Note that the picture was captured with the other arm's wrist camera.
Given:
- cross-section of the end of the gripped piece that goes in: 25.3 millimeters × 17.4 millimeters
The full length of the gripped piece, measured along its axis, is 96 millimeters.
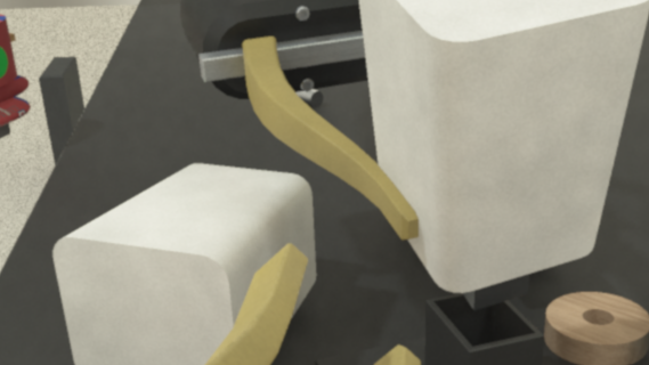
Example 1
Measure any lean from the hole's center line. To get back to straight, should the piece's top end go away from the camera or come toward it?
Away

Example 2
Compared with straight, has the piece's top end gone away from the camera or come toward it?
Toward

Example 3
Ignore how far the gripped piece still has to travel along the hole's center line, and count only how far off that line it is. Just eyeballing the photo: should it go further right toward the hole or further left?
It should go further right.

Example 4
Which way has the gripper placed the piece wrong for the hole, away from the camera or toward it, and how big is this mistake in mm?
Away from the camera, 1.9 mm.

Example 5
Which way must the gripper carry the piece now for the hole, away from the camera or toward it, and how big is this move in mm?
Toward the camera, 1.9 mm.
